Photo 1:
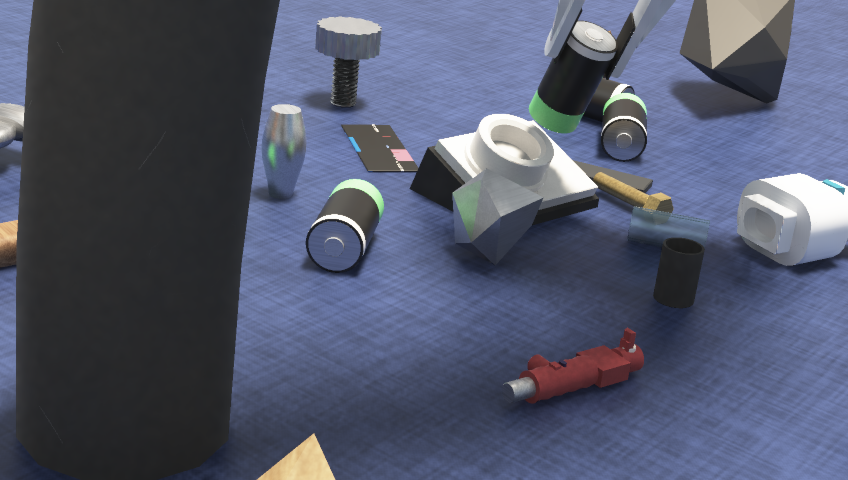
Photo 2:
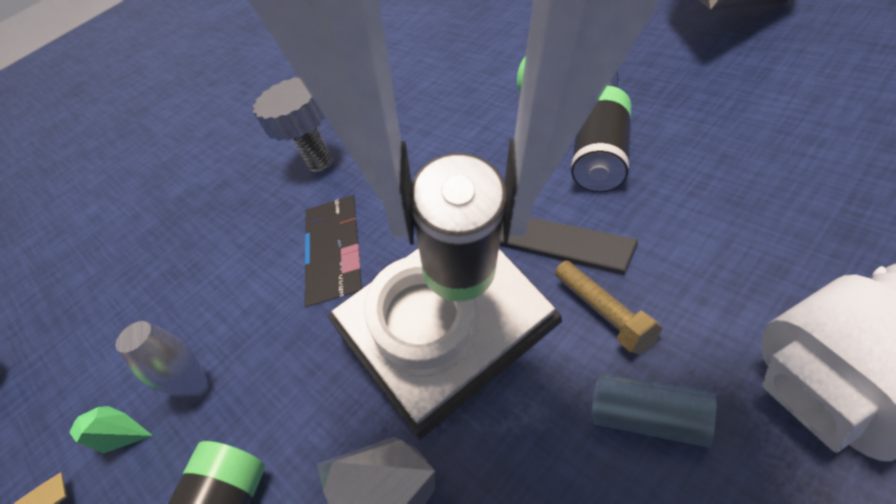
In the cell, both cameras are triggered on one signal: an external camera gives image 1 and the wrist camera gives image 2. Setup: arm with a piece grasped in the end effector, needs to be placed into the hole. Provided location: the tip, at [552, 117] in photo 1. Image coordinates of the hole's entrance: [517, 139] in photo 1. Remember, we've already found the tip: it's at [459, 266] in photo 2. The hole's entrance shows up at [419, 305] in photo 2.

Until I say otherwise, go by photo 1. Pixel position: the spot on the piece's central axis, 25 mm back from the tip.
[572, 77]
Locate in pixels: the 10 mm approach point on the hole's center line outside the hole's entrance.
[524, 123]
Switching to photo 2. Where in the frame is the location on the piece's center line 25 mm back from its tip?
[458, 234]
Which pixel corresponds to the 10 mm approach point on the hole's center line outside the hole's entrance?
[417, 296]
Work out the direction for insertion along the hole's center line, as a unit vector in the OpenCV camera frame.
[0.02, 0.42, 0.91]
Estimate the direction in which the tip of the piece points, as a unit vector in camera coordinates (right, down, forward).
[0.02, 0.42, 0.91]
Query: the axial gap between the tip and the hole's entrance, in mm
12.1 mm
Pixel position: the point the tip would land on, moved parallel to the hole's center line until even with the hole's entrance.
[459, 280]
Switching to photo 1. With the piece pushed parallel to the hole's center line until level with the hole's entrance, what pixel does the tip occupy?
[543, 135]
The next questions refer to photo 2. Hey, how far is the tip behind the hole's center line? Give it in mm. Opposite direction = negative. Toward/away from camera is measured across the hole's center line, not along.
8.4
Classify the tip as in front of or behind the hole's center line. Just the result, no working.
Behind
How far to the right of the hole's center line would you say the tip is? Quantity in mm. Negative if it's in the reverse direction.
15.3
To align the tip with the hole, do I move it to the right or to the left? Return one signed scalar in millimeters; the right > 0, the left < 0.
-15.3
